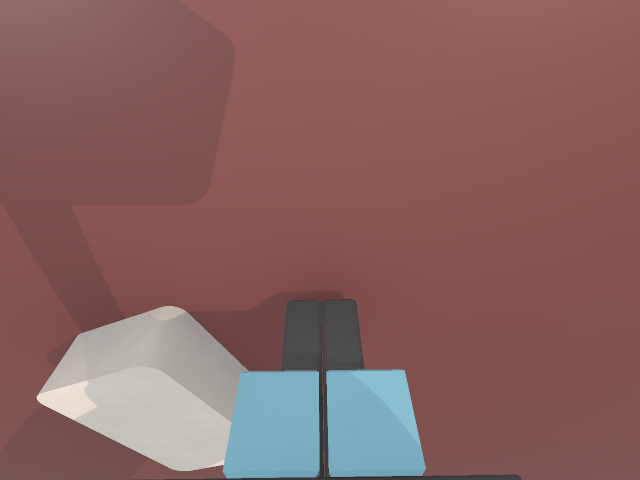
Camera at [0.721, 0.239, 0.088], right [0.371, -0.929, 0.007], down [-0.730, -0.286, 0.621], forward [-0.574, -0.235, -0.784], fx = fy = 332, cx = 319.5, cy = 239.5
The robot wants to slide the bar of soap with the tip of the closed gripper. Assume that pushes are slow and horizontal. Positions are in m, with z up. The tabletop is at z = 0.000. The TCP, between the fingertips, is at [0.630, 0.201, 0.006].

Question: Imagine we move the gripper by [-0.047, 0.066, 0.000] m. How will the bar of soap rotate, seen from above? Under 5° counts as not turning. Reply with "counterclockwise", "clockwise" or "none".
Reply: counterclockwise

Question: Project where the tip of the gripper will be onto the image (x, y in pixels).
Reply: [131, 342]

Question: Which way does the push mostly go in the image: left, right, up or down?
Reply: left
